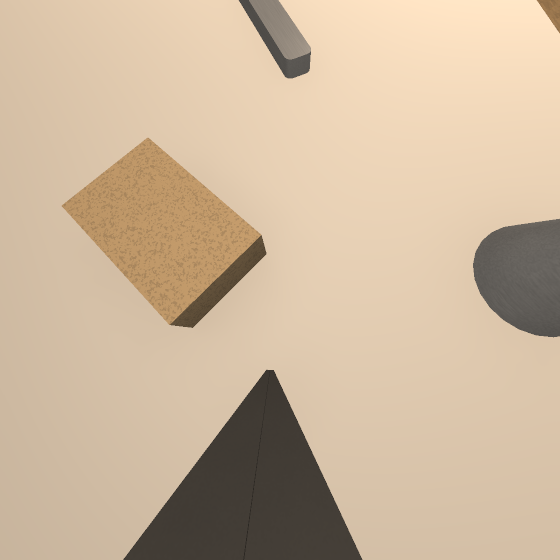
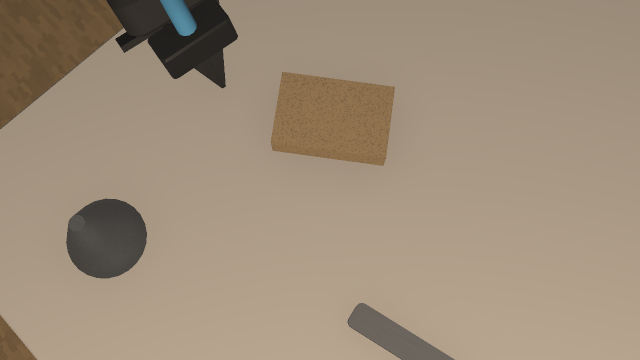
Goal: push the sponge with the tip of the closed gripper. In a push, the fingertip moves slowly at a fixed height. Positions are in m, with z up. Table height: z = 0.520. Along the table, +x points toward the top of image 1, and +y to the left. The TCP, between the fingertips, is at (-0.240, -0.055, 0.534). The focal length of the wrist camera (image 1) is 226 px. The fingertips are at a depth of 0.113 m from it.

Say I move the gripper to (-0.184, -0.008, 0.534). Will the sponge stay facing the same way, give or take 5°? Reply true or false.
true

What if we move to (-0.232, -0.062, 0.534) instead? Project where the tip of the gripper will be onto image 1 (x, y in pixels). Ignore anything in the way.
(282, 355)
